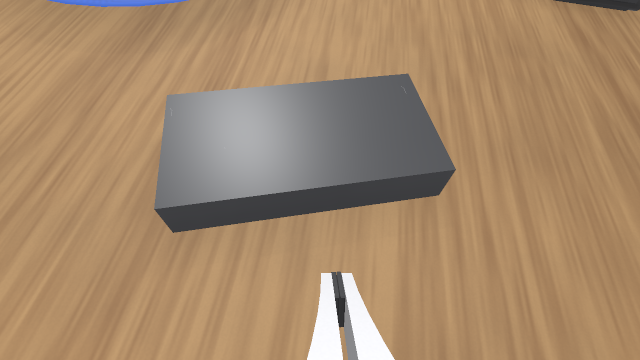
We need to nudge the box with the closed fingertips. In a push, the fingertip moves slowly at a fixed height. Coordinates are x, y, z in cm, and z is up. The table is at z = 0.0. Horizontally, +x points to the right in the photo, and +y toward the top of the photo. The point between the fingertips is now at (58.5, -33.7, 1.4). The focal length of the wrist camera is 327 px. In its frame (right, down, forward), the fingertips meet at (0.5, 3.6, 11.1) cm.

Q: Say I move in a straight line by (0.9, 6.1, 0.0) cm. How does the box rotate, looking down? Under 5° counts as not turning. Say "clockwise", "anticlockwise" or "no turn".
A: anticlockwise
